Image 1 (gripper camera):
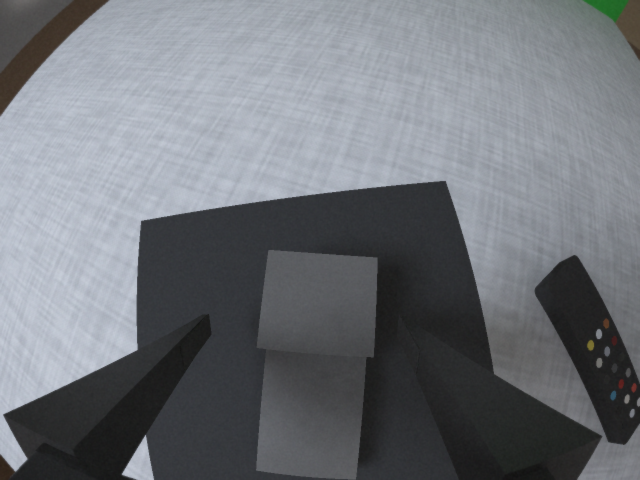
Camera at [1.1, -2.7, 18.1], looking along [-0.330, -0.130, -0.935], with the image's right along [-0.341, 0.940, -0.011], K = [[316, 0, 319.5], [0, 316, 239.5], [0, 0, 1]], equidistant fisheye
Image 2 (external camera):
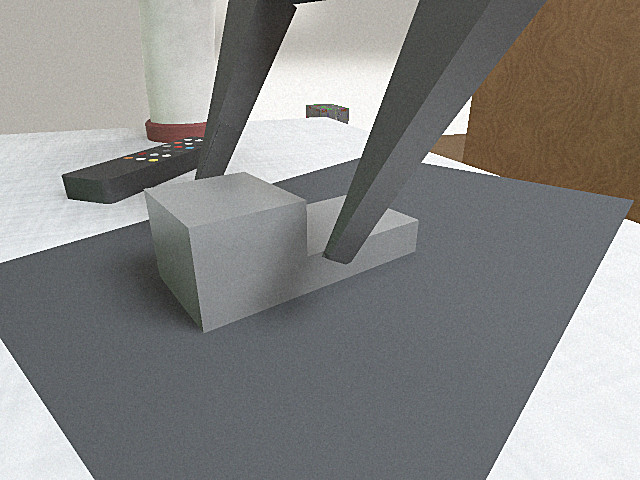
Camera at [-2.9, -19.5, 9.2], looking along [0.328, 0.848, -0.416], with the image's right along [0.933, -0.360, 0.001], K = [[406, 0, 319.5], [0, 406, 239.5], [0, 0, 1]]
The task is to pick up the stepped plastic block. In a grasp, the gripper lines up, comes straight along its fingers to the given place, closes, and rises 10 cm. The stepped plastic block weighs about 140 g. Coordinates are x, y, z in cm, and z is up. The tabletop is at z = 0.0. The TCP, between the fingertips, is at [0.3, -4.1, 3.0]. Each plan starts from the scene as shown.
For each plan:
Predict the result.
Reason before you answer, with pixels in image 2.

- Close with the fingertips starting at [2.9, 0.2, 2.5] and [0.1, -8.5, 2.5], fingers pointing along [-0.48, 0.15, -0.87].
Open fingertips: [287, 194] and [283, 283]
Their height above the table: 2.5 cm
Way in: clear.
The fingers overlap it by 1.8 cm from their tips.
They meet a corner or a slope.
That's too steep for friction to hold.
Answer: It slips out as the fingers close.

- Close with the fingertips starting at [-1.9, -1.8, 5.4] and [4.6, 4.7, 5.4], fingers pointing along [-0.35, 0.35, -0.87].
Open fingertips: [188, 153] and [291, 122]
Their height above the table: 5.4 cm
Way in: clear.
Between the pads: nothing. They close 1.2 cm short of it.
Answer: The fingers miss it, and close on air.

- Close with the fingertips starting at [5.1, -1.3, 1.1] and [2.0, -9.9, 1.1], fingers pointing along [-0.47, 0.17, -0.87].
Open fingertips: [336, 223] and [354, 331]
Their height above the table: 1.1 cm
Way in: a finger hits the stepped plastic block at [355, 211].
Answer: A finger hits the stepped plastic block on the way in.

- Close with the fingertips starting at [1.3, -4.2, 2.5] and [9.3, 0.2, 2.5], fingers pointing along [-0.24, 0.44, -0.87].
Open fingertips: [281, 228] and [394, 181]
Their height above the table: 2.5 cm
Way in: a finger hits the stepped plastic block at [306, 200].
Answer: A finger hits the stepped plastic block on the way in.

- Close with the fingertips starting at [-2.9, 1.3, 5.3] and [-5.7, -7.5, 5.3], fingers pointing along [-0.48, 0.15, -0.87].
Open fingertips: [161, 143] and [60, 213]
Their height above the table: 5.3 cm
Way in: clear.
Between the pads: nothing. They close 1.8 cm to the side of it.
Answer: The fingers miss it, and close on air.
